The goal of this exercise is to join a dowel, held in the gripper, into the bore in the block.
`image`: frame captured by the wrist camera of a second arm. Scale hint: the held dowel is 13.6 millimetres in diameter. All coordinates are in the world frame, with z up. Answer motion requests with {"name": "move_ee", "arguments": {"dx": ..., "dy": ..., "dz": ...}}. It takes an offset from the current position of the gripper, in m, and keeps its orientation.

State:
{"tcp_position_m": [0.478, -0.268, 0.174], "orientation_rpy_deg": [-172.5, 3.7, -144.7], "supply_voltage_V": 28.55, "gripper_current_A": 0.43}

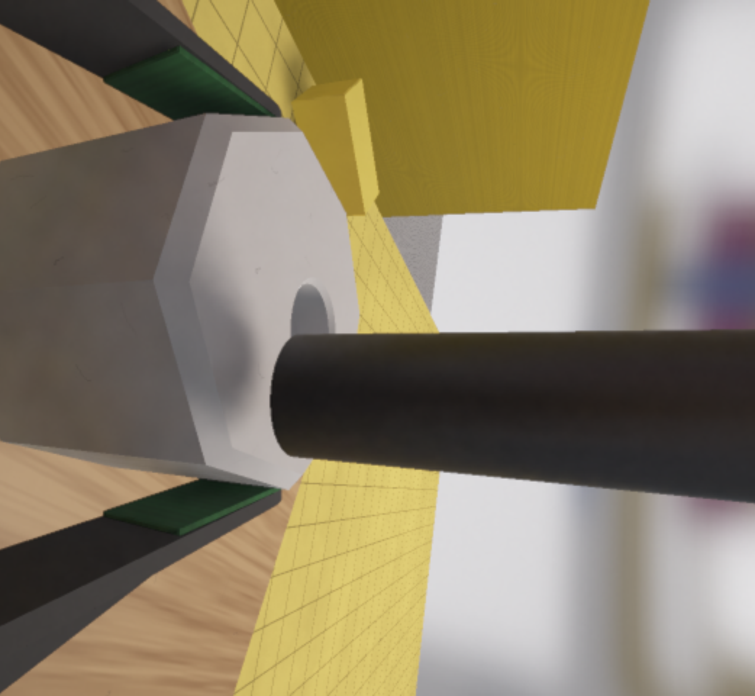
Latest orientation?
[-172.5, 3.7, -144.7]
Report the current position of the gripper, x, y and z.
[0.478, -0.268, 0.174]
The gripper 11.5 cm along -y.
{"name": "move_ee", "arguments": {"dx": 0.000, "dy": -0.115, "dz": 0.000}}
